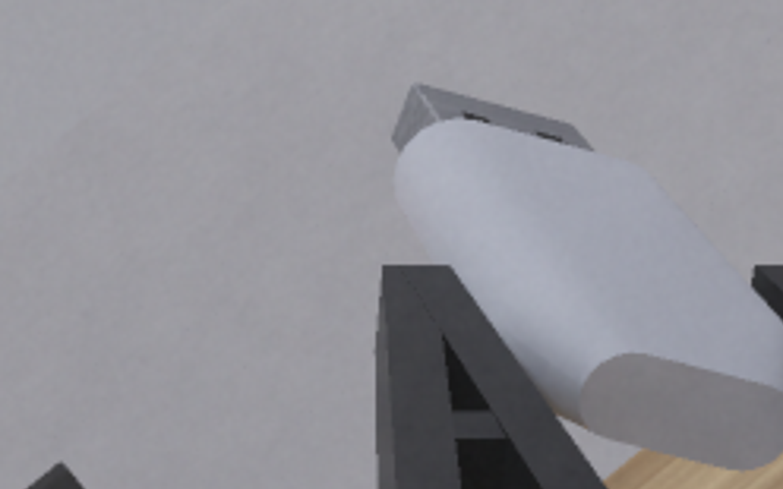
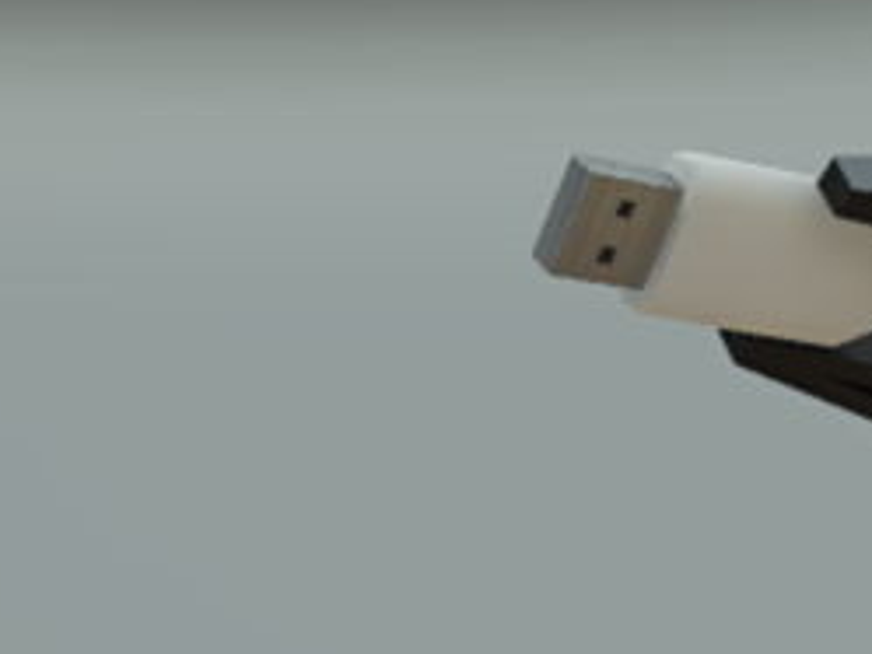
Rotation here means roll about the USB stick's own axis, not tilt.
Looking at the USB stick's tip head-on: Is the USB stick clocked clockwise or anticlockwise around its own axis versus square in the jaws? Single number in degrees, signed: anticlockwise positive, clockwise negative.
15
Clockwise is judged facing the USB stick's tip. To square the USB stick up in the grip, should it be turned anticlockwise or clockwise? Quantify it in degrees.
15° clockwise
